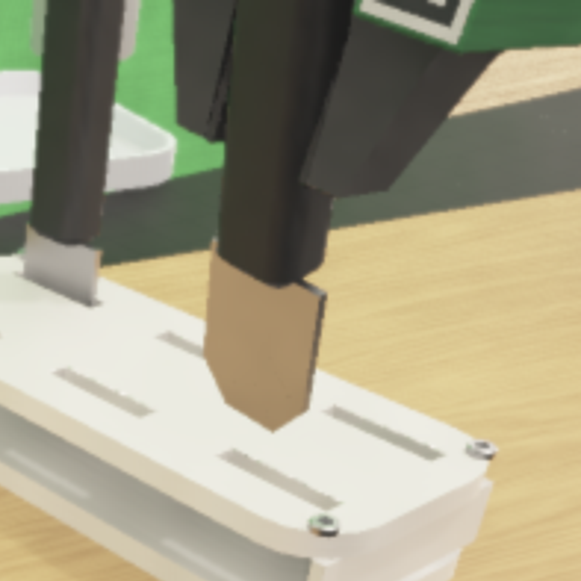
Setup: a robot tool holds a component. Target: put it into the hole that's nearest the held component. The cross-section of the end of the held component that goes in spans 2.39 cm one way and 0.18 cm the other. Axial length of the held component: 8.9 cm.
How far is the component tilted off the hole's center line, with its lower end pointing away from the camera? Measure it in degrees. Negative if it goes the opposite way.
+14
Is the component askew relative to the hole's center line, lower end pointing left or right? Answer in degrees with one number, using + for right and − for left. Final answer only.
+3
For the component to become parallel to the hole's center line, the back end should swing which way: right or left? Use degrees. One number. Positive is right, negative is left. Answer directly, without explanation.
+3
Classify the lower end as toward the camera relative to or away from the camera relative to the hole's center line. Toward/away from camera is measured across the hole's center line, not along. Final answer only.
toward
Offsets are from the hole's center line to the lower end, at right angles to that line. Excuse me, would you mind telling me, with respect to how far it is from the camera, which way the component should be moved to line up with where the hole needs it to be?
Farther from the camera
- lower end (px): (250, 417)
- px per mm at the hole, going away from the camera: 2.4
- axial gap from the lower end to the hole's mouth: 15 mm
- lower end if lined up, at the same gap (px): (292, 405)
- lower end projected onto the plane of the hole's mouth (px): (236, 491)
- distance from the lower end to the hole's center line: 10 mm
